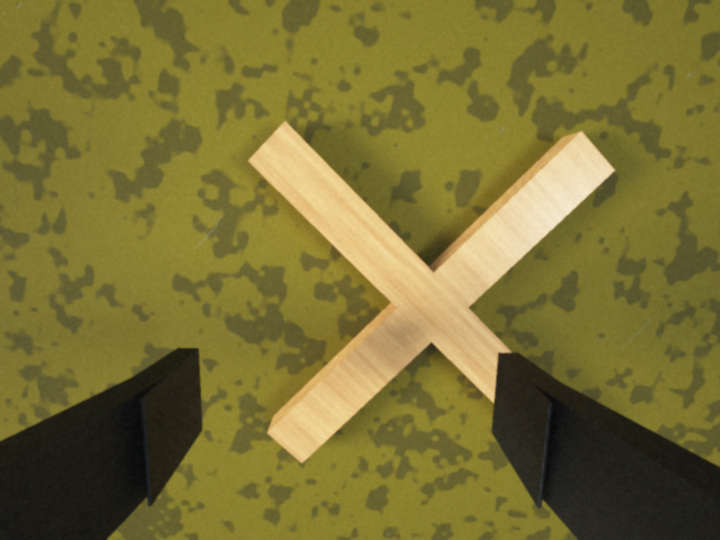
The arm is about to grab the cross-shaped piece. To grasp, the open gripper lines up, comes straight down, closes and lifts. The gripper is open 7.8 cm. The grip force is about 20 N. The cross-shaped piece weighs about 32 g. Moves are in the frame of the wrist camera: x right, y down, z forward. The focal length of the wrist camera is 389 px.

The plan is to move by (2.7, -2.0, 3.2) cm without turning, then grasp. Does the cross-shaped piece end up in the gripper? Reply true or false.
true
